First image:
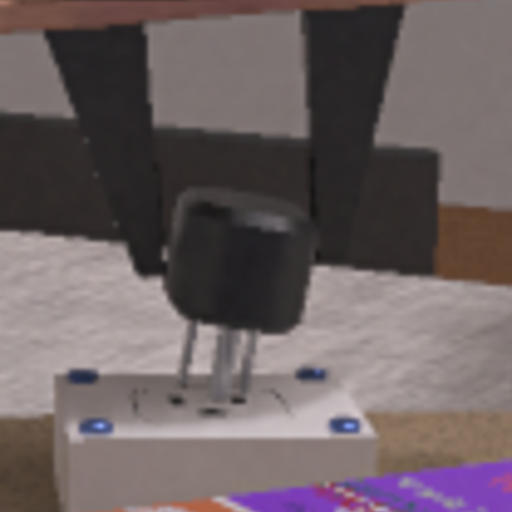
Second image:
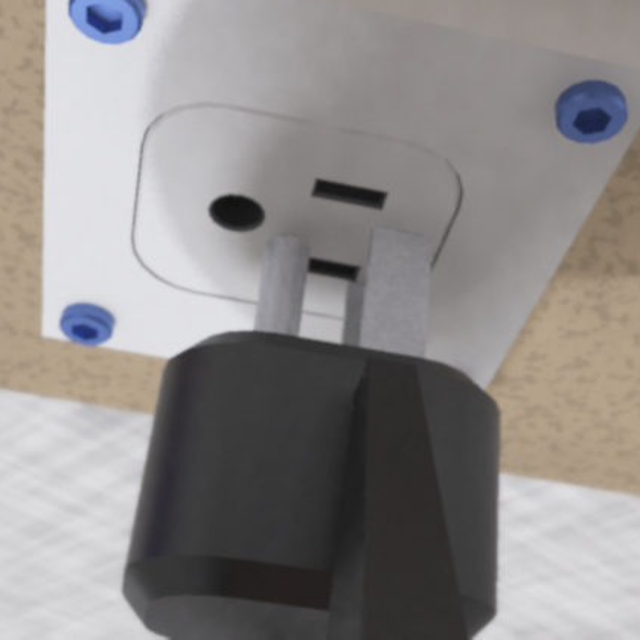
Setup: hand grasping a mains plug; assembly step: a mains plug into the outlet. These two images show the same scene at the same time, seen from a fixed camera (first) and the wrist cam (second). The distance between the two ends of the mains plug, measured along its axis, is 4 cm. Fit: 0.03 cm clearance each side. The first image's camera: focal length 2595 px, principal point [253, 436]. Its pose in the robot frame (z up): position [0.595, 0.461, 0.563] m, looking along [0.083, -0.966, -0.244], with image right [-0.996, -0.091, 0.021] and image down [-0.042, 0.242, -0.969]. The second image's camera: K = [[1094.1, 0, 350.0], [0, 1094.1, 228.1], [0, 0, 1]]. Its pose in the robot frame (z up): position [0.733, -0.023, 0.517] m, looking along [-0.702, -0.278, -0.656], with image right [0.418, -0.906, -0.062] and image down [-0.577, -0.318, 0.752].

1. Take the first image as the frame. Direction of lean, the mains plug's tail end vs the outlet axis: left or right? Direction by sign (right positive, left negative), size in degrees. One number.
9

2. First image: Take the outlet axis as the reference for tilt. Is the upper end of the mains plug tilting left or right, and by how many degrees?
Right, 9 degrees

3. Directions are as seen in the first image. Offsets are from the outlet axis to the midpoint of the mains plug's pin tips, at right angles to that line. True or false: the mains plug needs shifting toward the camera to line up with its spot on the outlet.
True

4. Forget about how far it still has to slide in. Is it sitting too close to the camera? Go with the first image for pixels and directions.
No

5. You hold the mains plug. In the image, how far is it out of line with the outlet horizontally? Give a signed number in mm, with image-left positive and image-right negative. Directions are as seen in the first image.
-0.8 mm

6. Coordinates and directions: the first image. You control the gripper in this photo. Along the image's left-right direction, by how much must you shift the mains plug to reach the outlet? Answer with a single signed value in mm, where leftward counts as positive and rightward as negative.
+0.8 mm

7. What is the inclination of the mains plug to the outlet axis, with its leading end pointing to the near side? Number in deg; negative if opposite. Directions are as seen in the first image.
2

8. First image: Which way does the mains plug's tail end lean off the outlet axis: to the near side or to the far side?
Far side
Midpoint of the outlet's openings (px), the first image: [210, 406]
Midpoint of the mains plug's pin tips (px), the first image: [214, 392]
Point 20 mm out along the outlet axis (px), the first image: [211, 309]
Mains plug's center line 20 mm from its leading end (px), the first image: [232, 298]
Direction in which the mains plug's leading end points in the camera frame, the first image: [-0.18, 0.96, 0.21]
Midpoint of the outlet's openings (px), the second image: [290, 223]
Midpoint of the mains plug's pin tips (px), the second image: [341, 252]
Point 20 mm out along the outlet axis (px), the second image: [269, 380]
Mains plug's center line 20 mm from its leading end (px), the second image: [322, 425]
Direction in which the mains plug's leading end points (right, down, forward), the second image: [0.09, -0.85, 0.52]
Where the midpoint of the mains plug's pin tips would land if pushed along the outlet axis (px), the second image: [342, 243]
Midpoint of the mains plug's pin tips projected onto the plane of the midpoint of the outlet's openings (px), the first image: [214, 399]

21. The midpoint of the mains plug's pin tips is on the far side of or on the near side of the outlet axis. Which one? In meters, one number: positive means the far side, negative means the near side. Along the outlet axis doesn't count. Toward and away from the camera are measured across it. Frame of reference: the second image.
0.0023

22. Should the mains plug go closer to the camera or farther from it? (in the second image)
Closer

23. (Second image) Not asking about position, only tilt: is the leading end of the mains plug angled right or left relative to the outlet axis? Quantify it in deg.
1° right
